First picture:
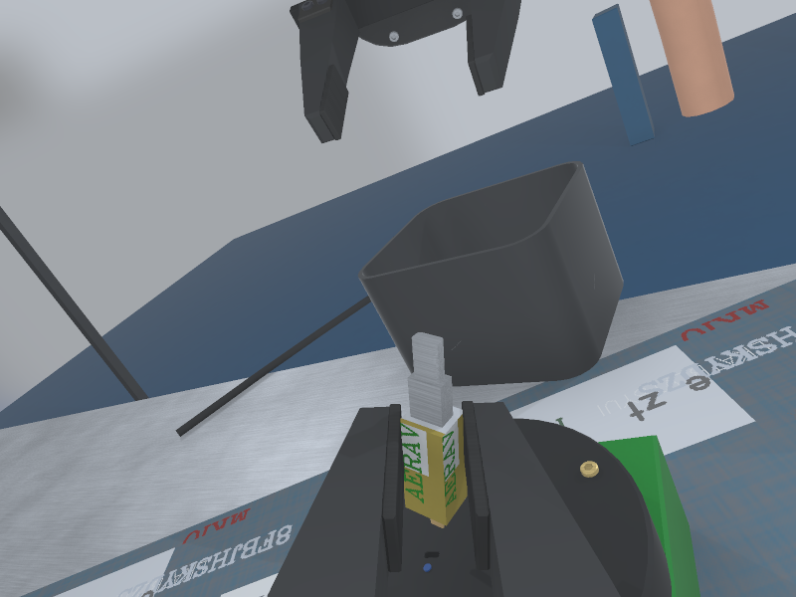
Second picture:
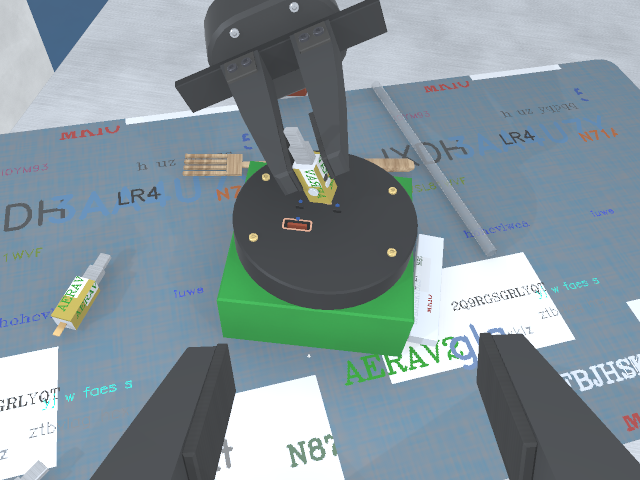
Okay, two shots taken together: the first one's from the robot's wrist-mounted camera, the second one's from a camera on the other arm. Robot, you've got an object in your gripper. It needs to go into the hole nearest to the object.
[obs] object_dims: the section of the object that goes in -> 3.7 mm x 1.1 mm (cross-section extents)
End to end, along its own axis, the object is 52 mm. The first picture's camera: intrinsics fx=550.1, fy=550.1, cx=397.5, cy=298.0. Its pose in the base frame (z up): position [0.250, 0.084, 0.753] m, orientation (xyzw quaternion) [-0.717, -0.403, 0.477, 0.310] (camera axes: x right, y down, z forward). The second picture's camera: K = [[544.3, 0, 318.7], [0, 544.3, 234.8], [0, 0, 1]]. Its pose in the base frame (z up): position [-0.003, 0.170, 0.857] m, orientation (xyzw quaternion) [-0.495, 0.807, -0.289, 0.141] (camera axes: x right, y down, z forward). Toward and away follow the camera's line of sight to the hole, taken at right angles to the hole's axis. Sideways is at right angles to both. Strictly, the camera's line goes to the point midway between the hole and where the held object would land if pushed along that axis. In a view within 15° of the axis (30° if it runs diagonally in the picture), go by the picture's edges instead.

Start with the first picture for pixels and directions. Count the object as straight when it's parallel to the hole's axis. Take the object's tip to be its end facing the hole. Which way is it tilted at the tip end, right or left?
left
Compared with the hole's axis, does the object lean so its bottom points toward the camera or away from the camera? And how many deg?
away, 11°
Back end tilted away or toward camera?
toward
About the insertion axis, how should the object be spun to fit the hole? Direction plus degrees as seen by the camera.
CCW 15°
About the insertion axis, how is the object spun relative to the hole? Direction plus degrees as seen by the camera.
CW 15°
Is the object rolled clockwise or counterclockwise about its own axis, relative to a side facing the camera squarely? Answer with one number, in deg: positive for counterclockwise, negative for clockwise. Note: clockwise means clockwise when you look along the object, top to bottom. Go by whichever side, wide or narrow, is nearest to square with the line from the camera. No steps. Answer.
-32
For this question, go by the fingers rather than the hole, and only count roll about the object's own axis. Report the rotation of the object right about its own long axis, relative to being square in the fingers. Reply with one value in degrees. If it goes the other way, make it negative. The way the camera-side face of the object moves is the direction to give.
-32
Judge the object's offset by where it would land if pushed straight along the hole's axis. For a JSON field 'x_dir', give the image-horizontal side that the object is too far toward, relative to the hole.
right
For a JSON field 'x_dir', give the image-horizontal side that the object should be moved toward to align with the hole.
left
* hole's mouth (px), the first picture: (431, 554)
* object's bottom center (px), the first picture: (437, 524)
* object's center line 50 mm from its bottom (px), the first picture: (427, 346)
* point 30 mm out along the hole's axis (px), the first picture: (377, 467)
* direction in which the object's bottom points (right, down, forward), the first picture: [0.07, 0.90, 0.43]
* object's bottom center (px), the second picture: (328, 203)
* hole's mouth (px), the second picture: (336, 211)
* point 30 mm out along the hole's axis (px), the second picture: (342, 169)
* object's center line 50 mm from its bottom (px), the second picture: (292, 133)
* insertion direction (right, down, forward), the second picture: [-0.06, 0.61, 0.79]
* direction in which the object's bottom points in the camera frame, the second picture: [0.31, 0.54, 0.78]
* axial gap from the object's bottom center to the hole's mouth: 8 mm
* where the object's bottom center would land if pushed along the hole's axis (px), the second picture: (327, 213)
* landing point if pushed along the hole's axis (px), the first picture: (450, 546)
